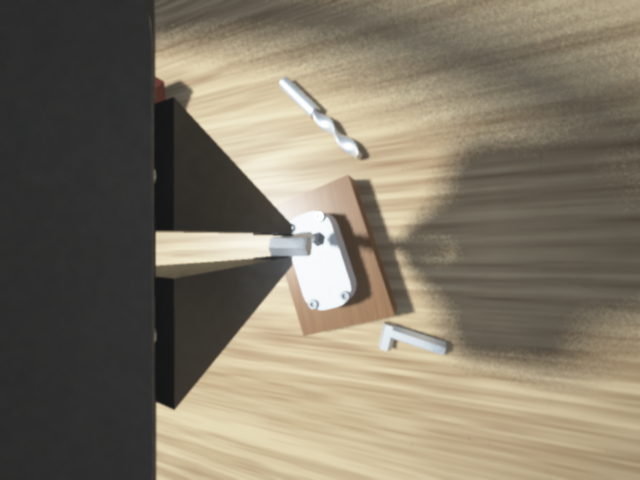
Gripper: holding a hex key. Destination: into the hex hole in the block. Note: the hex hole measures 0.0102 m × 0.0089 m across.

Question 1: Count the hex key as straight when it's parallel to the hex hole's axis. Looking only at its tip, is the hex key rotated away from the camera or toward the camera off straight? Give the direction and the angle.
Away from the camera, 4°

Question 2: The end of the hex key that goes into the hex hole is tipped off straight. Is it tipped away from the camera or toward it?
away

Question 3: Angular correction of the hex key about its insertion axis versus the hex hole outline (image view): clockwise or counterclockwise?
counterclockwise

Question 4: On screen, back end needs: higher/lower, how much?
Higher, 5°

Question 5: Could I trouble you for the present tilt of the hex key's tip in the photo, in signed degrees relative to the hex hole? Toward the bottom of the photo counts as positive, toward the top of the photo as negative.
-5°

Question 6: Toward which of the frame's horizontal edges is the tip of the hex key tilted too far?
Toward the top edge
